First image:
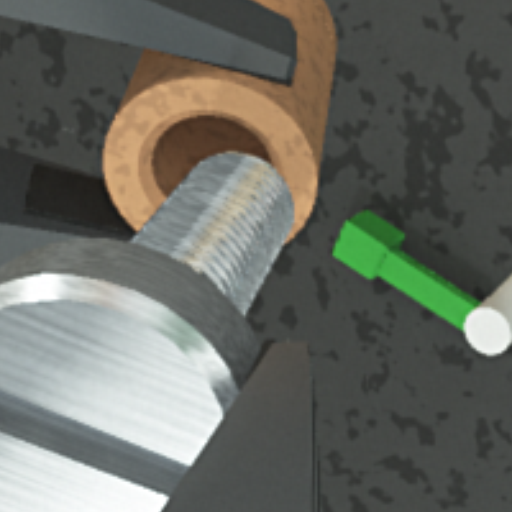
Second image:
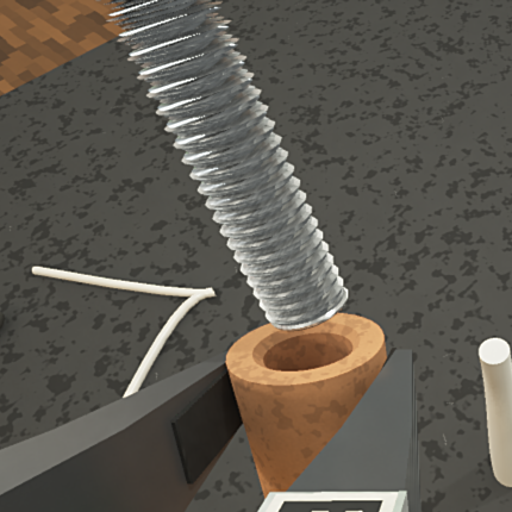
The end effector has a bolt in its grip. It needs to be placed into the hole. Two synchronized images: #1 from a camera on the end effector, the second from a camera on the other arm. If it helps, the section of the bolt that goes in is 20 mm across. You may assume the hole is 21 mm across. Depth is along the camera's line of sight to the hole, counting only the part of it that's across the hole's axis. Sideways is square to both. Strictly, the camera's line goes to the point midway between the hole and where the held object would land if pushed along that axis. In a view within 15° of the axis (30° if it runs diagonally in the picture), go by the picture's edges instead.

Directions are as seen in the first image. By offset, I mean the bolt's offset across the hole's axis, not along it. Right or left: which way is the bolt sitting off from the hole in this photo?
right
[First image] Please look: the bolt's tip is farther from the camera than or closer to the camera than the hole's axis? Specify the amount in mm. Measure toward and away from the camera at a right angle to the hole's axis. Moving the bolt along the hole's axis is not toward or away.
farther, 0.5 mm
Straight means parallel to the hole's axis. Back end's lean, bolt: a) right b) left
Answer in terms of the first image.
b
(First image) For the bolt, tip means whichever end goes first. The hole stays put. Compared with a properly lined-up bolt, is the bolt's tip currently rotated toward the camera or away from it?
The tip is rotated 11° away from the camera.
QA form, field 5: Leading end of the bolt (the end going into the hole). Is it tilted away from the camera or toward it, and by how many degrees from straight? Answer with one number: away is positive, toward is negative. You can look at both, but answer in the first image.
11°
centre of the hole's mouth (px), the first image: (211, 174)
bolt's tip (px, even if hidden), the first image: (238, 205)
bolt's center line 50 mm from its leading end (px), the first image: (165, 311)
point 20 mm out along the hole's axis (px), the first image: (195, 233)
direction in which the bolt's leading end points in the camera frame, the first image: [-0.02, -0.40, 0.92]
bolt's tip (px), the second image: (310, 309)
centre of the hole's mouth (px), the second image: (307, 345)
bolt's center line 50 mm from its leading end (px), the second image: (209, 100)
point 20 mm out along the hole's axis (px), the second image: (290, 267)
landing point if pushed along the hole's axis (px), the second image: (315, 334)
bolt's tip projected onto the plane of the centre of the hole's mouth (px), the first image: (243, 186)
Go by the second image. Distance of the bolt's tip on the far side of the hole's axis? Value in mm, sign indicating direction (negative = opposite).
+5.2
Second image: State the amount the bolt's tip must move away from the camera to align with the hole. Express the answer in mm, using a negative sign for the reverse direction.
-5.2
